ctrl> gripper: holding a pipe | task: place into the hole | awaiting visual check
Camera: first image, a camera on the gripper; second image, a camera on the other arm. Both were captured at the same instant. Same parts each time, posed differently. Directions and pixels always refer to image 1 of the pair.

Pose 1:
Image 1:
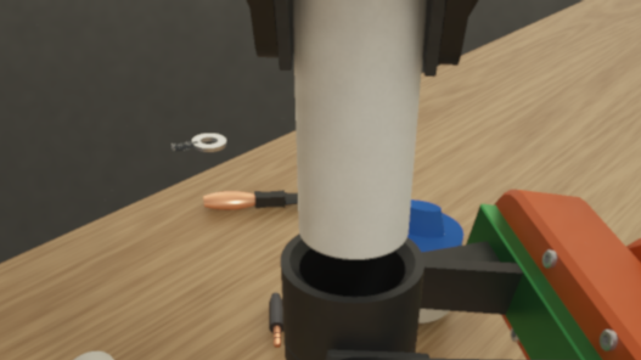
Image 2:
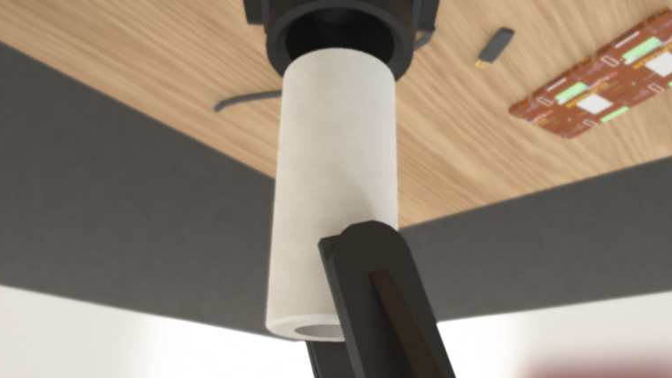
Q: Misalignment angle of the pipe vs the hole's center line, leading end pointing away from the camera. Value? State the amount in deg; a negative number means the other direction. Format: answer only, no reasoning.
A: 0

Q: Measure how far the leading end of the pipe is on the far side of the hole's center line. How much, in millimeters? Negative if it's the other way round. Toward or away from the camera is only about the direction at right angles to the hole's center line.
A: 0.0

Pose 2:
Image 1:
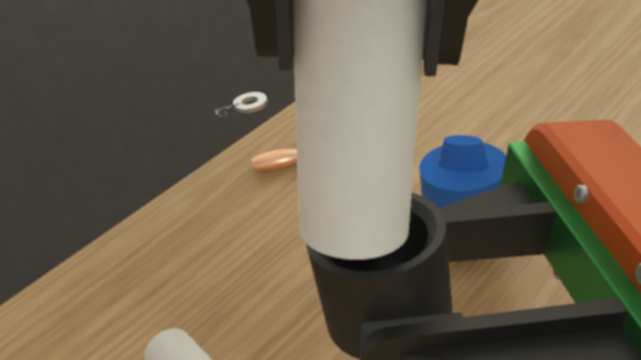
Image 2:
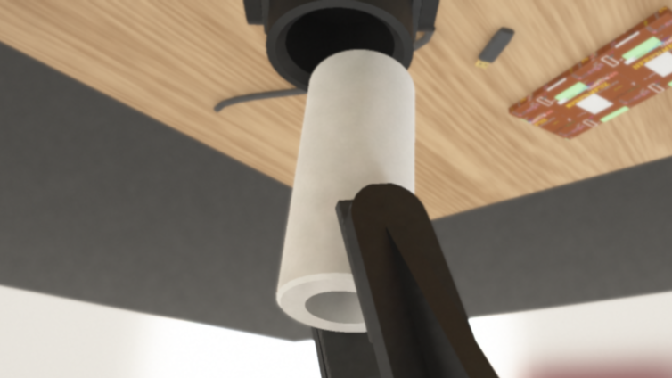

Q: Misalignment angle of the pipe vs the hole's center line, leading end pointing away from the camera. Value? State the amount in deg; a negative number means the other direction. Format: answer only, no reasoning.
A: -5

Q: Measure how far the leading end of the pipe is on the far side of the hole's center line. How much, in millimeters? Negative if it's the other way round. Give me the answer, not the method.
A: -5.5

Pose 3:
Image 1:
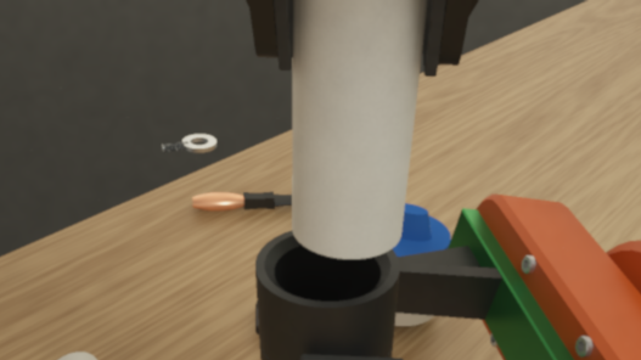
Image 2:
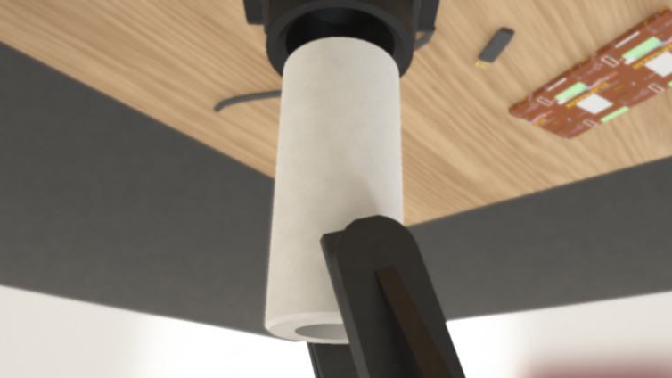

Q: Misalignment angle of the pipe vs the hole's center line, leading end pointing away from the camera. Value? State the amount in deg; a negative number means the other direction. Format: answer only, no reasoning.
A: 0

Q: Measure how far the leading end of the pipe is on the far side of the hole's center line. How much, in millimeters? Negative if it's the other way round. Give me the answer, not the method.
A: 0.4

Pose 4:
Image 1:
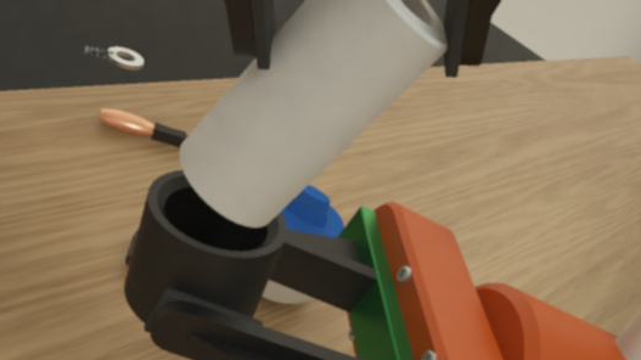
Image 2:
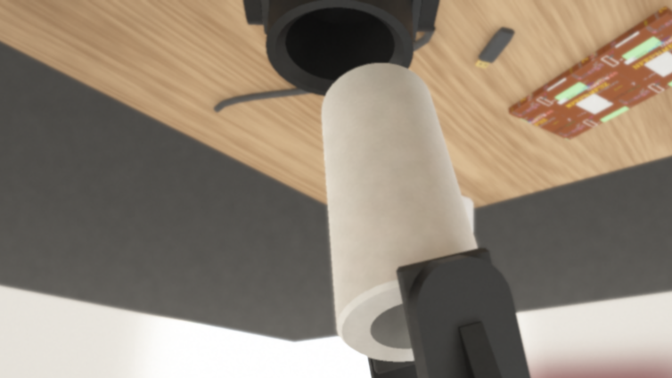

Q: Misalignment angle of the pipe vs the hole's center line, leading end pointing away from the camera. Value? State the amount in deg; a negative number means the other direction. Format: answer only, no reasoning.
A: 1

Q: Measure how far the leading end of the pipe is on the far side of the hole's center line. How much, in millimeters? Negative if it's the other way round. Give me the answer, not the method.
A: -8.2
